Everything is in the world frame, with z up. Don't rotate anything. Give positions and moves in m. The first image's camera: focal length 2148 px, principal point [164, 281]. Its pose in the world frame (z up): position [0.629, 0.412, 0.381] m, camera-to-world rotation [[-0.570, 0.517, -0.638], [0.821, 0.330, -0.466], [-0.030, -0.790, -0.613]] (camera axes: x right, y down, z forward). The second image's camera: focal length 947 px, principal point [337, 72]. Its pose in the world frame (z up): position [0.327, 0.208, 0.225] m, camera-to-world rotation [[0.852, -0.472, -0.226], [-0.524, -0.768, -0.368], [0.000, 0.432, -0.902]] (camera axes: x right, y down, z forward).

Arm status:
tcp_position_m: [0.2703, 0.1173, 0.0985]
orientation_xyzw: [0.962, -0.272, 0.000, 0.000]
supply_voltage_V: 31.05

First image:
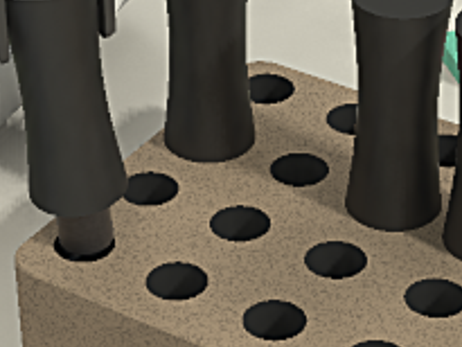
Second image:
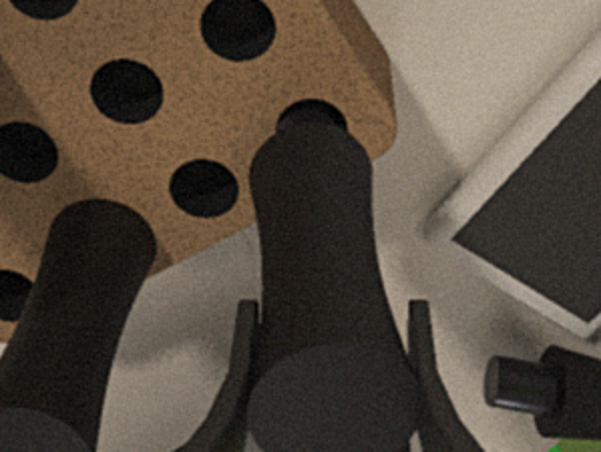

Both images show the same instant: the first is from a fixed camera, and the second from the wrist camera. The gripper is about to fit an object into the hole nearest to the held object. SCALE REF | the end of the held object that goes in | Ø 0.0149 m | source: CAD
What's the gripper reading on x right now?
0.2703 m

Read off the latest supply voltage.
31.05 V

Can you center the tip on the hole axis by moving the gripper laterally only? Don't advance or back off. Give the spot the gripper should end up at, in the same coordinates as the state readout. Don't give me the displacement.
[0.2720, 0.1176, 0.0985]
